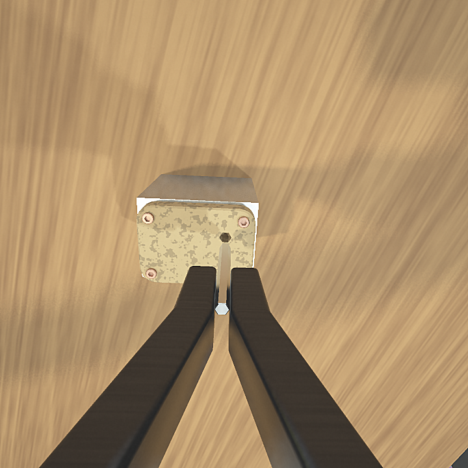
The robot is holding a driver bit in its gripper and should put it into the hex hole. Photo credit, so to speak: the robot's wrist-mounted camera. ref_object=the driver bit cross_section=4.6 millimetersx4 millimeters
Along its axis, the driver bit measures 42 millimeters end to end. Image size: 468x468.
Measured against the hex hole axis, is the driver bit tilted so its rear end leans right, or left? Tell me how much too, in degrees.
0 deg
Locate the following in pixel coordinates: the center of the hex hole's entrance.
(225, 237)
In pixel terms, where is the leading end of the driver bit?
(225, 247)
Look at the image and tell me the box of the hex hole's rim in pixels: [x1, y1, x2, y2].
[219, 232, 231, 242]
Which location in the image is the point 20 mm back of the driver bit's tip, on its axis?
(223, 271)
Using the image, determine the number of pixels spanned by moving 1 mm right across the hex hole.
2.3
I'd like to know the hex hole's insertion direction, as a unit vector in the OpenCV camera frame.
[-0.01, -0.38, 0.93]
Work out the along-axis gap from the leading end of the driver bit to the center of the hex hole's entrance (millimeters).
11.0
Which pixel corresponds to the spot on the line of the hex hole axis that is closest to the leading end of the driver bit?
(224, 247)
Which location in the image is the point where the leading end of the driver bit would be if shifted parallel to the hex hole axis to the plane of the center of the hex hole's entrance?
(225, 237)
